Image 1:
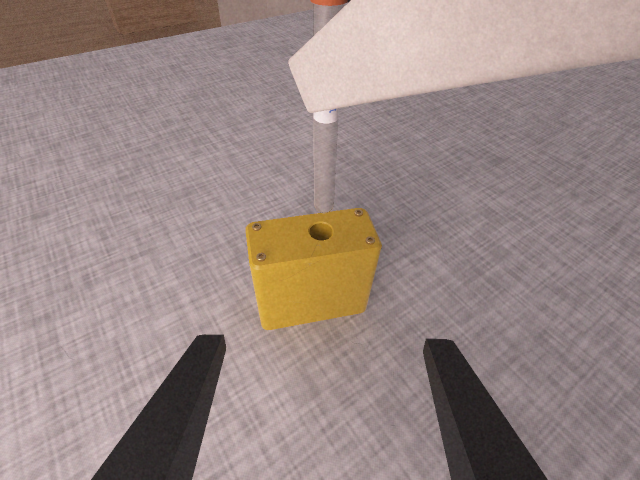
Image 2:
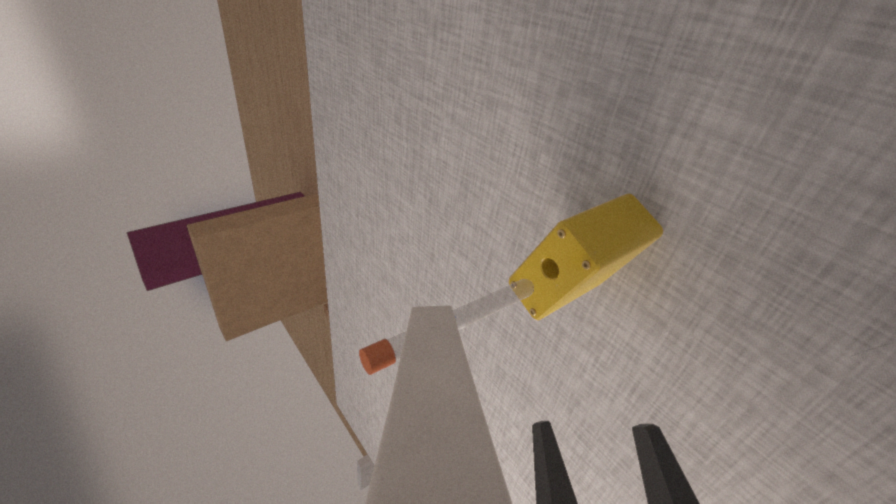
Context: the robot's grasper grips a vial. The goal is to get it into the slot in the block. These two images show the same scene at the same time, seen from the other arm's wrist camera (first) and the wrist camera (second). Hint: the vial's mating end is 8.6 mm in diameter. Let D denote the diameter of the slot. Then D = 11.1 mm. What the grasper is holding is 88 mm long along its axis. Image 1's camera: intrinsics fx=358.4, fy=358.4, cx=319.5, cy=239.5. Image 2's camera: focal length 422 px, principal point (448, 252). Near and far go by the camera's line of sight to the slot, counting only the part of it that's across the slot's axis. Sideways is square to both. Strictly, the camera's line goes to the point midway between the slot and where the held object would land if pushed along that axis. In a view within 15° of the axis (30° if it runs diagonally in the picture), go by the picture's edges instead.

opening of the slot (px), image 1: (321, 230)
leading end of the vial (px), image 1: (323, 210)
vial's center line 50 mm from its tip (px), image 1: (326, 99)
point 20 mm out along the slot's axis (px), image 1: (322, 199)
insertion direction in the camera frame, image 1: [-0.03, 0.66, 0.75]
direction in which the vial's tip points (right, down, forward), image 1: [-0.01, 0.68, 0.73]
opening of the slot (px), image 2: (549, 268)
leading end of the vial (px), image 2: (531, 285)
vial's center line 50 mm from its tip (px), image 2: (447, 323)
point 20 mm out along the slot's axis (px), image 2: (522, 282)
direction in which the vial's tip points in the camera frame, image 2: [0.80, -0.29, 0.52]
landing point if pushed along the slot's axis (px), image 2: (553, 273)
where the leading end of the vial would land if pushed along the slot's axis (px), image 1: (322, 235)
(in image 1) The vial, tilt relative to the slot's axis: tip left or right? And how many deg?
right, 1.3°
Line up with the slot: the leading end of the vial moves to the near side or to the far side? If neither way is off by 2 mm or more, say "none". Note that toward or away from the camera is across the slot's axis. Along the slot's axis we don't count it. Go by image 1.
far side
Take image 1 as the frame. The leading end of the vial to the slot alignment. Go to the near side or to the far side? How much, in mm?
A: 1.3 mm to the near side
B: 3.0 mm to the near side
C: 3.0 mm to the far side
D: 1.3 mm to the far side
C
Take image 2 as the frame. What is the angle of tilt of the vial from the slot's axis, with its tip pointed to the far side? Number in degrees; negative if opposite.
-1.2
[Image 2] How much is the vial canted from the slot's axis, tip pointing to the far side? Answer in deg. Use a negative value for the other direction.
-1.2
